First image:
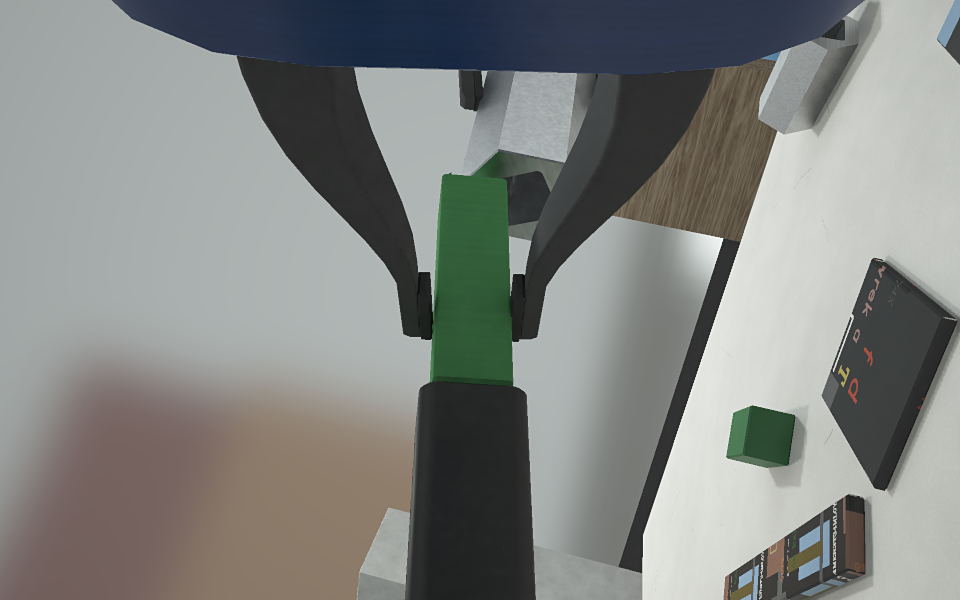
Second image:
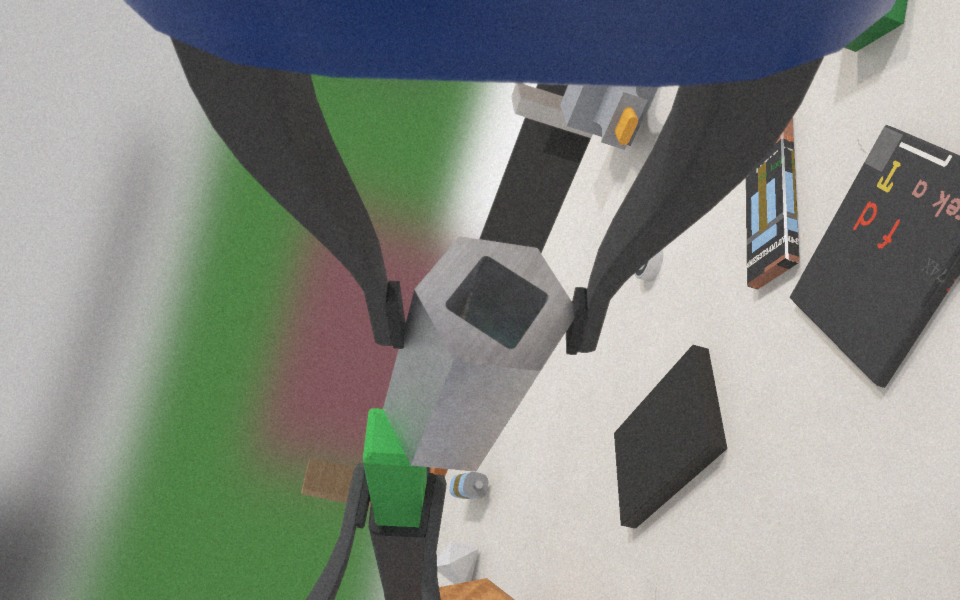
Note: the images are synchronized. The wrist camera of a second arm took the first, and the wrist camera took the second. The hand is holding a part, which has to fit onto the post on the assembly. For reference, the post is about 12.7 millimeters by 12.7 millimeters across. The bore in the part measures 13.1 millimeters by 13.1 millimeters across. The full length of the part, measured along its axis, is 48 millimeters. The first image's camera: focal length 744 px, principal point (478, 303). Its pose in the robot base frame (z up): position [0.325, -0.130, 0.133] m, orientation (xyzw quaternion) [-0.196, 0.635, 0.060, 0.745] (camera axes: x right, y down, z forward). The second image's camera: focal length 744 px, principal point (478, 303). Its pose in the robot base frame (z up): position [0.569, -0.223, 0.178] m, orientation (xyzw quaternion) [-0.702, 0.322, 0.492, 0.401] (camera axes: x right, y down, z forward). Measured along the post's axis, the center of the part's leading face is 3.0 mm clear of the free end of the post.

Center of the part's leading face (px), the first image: (521, 199)
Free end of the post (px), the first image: (471, 193)
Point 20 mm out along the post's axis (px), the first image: (472, 130)
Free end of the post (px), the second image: (394, 433)
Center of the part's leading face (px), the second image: (446, 416)
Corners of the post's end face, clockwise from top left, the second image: (372, 409), (421, 412), (417, 458), (367, 455)
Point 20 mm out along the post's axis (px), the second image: (391, 392)
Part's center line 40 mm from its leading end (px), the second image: (487, 323)
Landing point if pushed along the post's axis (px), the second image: (445, 421)
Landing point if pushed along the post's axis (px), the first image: (521, 210)
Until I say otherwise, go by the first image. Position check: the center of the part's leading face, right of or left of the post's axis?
Right
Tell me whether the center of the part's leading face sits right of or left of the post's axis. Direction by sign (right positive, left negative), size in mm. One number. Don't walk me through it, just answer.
10
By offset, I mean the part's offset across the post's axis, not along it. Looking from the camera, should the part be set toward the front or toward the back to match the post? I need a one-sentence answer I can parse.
It should be set toward the front.
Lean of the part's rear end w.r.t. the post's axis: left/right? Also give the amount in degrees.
Right, 9°
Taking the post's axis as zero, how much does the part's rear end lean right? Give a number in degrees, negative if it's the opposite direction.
9
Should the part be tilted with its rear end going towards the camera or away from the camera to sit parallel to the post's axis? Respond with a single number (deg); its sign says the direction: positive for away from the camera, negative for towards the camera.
-1
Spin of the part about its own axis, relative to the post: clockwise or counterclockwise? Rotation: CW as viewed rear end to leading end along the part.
Clockwise
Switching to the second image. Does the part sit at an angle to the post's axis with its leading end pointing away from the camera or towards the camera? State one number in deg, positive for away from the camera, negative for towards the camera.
1
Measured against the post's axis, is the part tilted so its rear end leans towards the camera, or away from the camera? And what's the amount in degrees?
Towards, 1°
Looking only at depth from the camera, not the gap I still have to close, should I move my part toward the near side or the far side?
Toward the near side.
